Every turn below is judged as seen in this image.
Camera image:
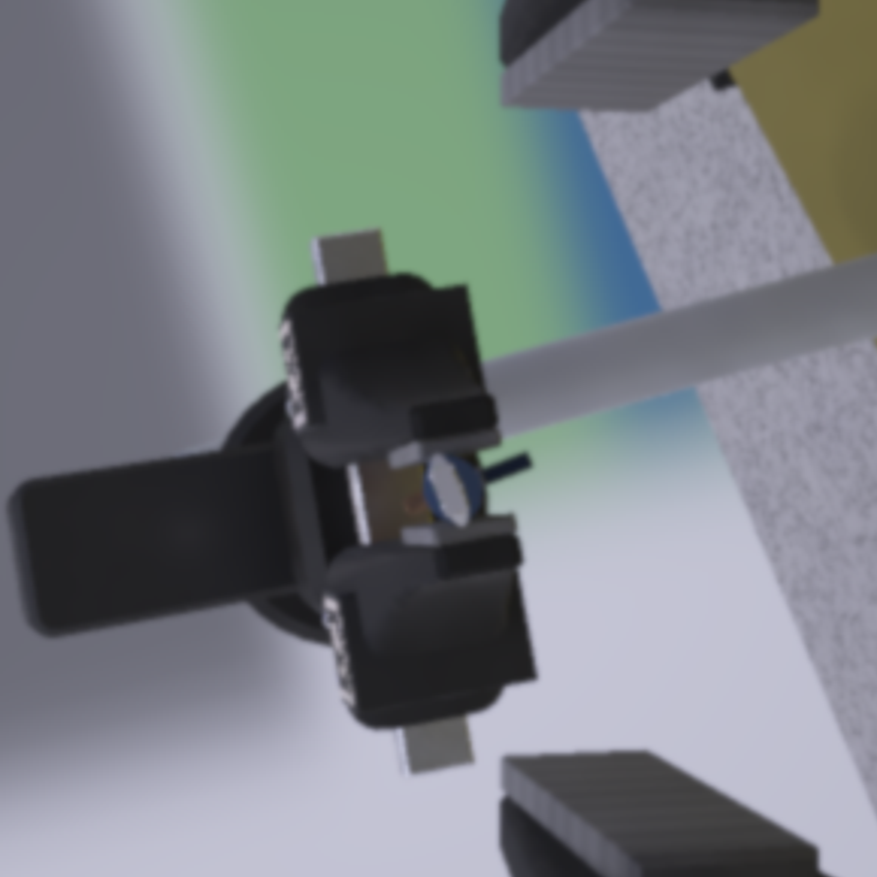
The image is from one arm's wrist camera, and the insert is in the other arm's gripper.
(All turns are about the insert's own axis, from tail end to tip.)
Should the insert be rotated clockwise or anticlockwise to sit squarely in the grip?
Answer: clockwise

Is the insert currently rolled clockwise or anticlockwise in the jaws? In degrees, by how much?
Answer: 12° anticlockwise
